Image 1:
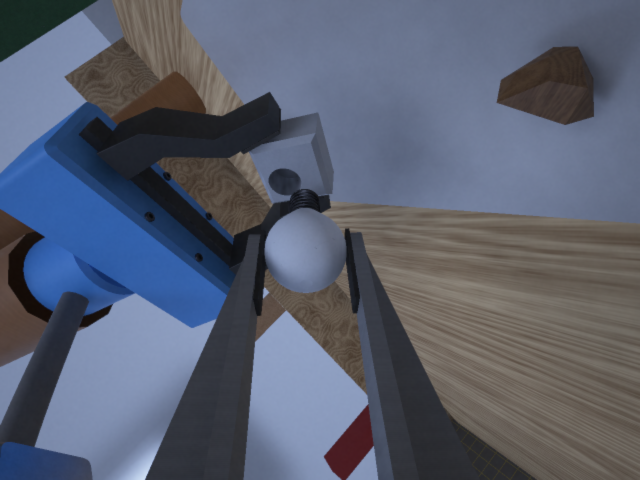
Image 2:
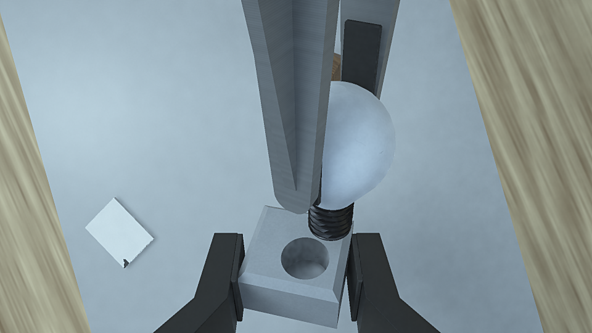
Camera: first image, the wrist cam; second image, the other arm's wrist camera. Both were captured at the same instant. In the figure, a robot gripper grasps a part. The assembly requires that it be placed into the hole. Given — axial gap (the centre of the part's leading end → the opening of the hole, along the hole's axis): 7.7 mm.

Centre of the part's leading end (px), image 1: (304, 200)
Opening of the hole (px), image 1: (285, 182)
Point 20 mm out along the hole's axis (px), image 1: (278, 210)
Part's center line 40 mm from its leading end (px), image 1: (305, 266)
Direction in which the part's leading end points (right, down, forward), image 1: [-0.02, -0.71, 0.70]
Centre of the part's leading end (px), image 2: (329, 225)
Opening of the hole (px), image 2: (305, 257)
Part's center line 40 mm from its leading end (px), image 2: (335, 118)
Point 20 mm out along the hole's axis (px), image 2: (303, 219)
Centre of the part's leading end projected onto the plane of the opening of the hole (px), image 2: (329, 239)
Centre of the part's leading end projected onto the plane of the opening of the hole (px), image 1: (306, 189)
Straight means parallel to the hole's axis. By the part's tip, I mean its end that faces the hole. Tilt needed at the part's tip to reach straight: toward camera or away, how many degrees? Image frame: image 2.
Away, 6°
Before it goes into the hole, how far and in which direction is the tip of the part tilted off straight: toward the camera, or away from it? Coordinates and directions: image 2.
6° toward the camera
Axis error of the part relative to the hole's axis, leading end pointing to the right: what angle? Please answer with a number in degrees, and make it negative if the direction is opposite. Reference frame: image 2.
-1
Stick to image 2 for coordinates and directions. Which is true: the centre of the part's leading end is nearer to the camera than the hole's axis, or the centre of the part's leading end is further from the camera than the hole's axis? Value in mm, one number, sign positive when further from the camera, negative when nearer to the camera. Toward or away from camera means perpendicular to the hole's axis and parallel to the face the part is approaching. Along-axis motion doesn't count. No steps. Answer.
+7
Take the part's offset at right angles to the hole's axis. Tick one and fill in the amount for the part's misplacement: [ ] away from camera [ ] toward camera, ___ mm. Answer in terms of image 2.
Away from camera, 7 mm
